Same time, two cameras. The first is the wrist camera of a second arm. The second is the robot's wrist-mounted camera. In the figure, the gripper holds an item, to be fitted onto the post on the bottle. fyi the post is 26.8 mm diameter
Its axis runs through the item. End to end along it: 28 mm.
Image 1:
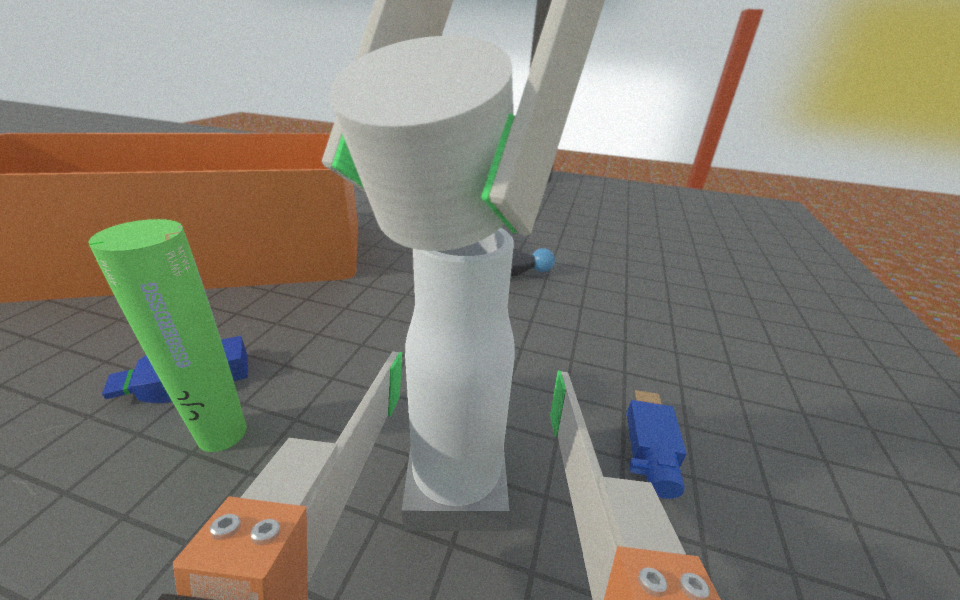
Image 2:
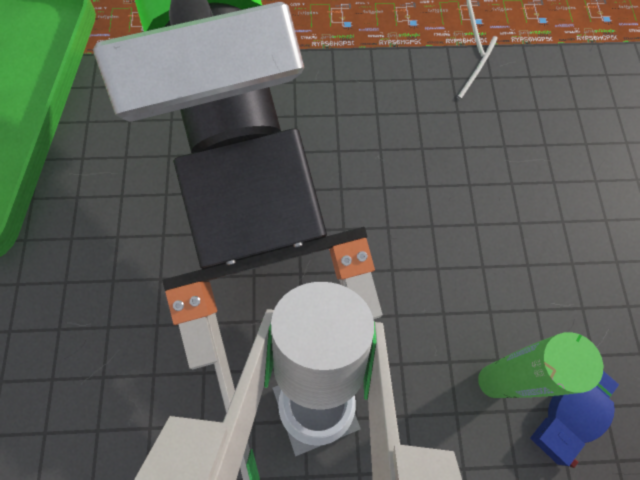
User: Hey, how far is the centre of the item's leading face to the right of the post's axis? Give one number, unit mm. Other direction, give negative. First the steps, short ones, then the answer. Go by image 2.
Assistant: Bottom at x=319, y=365, post at x=318, y=399
Gap along the axis ≈ 13.5 mm
Pushed straight on, it lands at x=319, y=369
Its miss has a component of 0.9 px to the right
Scale that way ≈ 2.66 px/mm
Offset = 0.9 / 2.66 = 0.3 mm
=> +0.3

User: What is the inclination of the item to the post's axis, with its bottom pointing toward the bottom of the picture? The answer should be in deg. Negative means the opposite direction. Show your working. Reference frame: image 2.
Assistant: Bottom at x=319, y=365
20 mm back along its center line: x=321, y=335
If it were straight, that would be at x=320, y=358
The difference has a component of 23.4 px toward the top of the picture
At about 3.15 px/mm, that's 23.4 / 3.15 = 7.4 mm
Its rear end leans asin(7.4 / 20) = 22° that way, so its bottom points toward the bottom of the picture
=> +22

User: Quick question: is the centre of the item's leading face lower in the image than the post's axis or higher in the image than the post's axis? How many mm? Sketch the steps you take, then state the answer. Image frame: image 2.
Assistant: Bottom at x=319, y=365, post at x=318, y=399
Gap along the axis ≈ 13.5 mm
Pushed straight on, it lands at x=319, y=369
Its miss has a component of 29.8 px toward the top of the picture
Scale that way ≈ 2.76 px/mm
Offset = 29.8 / 2.76 = 10.8 mm
=> 10.8 mm higher
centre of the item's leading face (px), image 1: x=446, y=200
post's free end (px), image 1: x=463, y=237
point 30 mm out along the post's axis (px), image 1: x=466, y=115
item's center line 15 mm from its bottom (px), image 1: x=433, y=140
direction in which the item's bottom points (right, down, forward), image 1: [0.11, 0.60, 0.79]
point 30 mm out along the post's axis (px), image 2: x=319, y=394
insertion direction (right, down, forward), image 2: [-0.02, 0.35, 0.94]
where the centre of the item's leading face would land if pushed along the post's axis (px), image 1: x=445, y=253
